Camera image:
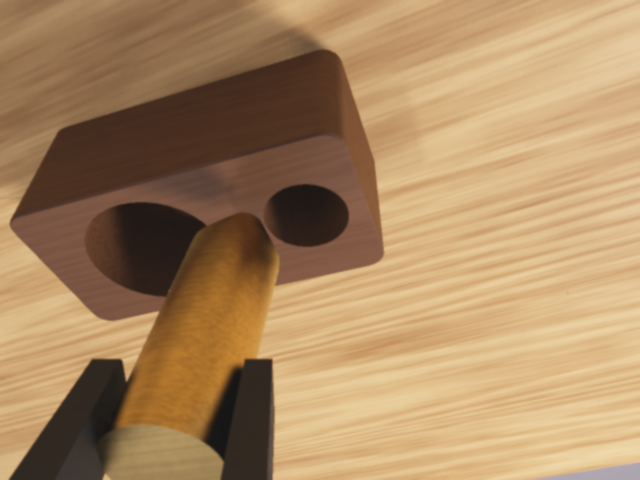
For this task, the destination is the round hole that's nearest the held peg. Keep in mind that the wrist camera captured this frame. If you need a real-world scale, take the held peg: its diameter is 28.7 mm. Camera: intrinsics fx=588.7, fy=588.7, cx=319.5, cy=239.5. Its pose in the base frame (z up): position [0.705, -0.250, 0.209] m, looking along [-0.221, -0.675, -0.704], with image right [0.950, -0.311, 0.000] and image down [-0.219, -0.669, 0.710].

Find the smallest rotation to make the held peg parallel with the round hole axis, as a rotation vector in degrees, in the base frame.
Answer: [11, 2, 0]

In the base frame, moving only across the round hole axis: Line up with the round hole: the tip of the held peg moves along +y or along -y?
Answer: -y

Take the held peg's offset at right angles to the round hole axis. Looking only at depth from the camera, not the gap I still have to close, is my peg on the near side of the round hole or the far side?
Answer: It's on the near side.

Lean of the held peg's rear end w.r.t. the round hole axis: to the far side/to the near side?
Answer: near side

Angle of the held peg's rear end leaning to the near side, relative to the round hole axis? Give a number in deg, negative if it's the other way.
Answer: 9

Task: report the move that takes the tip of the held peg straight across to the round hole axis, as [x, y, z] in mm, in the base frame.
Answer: [17.9, -11.1, 0.0]

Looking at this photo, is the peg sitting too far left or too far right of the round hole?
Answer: It's sitting too far left.

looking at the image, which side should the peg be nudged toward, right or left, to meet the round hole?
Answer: right
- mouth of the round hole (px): [306, 217]
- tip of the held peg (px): [245, 228]
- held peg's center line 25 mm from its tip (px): [229, 274]
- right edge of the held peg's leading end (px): [264, 231]
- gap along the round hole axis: 10.9 mm
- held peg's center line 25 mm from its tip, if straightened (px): [238, 284]
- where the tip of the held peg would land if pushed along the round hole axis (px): [248, 206]
